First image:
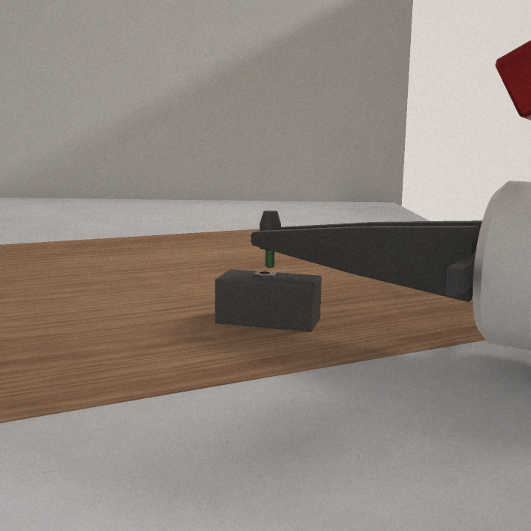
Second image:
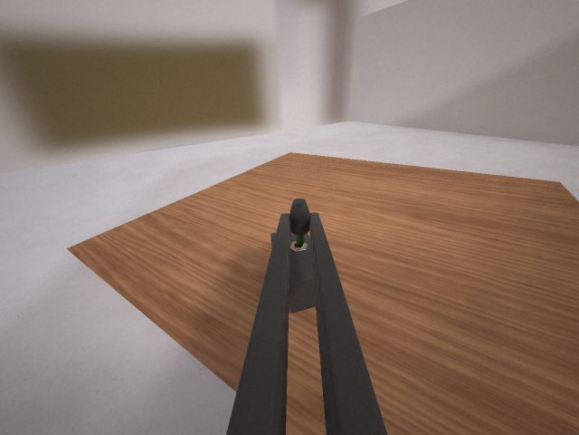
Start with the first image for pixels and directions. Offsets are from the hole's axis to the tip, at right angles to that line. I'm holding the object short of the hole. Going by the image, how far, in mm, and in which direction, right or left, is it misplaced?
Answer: 2.9 mm, right
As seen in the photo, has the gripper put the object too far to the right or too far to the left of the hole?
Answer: It has put it too far to the right.
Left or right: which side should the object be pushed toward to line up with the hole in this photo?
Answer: left
